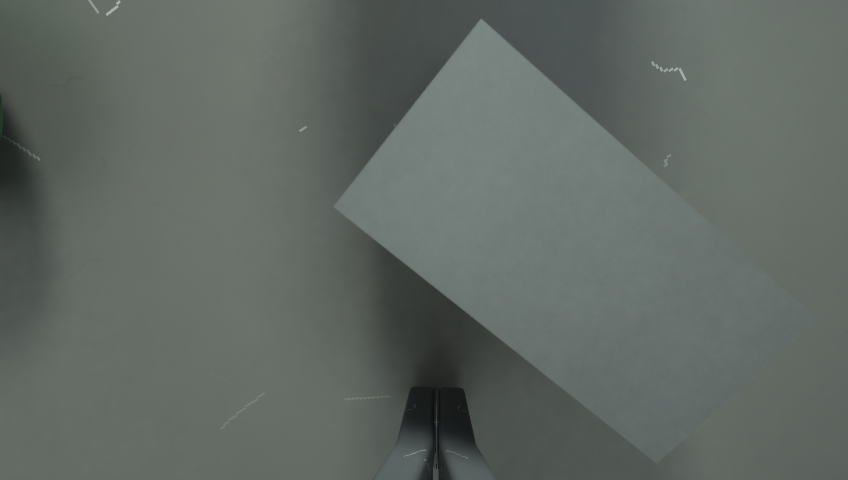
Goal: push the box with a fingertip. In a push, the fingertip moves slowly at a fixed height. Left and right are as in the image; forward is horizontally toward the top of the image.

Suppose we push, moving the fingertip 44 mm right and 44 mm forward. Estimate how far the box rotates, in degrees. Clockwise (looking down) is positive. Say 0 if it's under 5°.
-30
